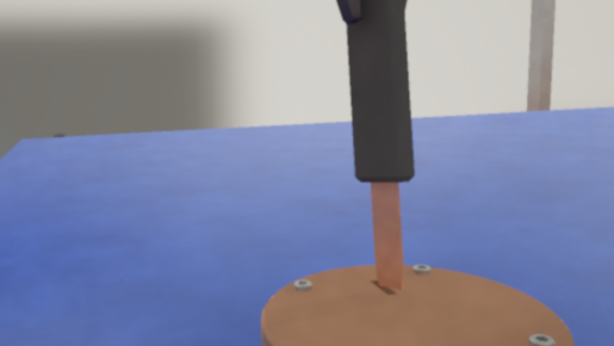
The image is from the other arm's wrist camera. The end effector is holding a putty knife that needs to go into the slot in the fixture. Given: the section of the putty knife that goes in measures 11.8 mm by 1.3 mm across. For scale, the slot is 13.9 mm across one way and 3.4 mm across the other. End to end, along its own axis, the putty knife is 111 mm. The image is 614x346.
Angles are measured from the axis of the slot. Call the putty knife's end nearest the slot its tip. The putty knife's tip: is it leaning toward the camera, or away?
toward
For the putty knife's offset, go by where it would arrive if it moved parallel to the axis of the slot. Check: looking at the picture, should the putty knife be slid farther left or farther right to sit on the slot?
Farther left
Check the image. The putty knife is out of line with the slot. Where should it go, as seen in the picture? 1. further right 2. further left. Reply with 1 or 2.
2
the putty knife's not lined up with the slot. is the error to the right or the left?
to the right
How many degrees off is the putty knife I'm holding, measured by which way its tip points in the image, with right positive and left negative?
4°
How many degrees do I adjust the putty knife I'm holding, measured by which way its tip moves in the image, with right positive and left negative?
-4°
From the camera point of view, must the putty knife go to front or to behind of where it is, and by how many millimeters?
To behind, 6 mm
